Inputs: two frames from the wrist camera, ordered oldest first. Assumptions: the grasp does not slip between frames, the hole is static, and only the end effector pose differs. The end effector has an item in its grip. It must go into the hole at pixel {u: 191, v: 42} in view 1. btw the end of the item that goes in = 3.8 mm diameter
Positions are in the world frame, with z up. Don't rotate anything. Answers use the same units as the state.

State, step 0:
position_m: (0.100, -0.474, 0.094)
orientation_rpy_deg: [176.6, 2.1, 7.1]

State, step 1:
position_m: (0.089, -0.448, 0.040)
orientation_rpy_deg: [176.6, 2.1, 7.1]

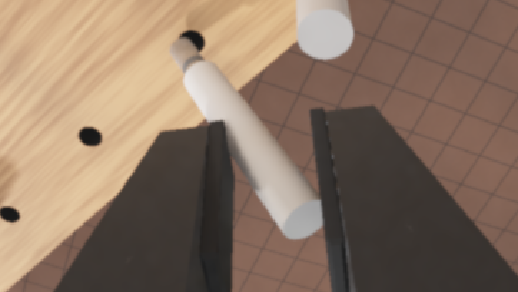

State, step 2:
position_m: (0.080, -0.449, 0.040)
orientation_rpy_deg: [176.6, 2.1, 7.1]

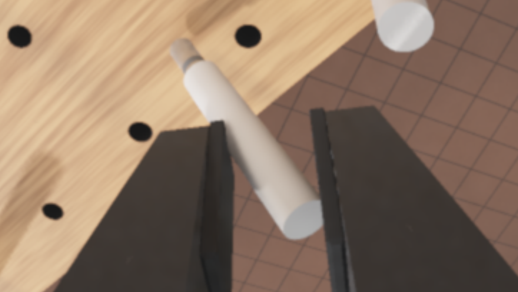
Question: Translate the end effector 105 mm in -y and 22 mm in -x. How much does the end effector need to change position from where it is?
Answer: (-0.022, -0.105, 0.000)
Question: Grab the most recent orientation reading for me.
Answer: [176.6, 2.1, 7.1]
